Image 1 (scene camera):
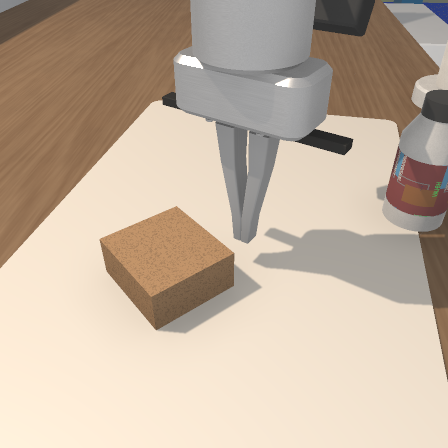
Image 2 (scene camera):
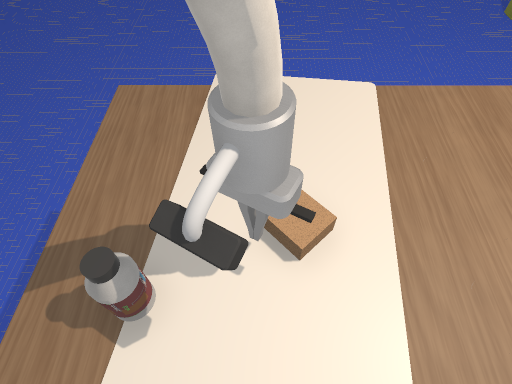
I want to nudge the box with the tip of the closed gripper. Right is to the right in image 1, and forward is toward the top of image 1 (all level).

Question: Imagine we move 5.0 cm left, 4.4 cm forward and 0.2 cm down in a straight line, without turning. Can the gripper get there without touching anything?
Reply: Yes.
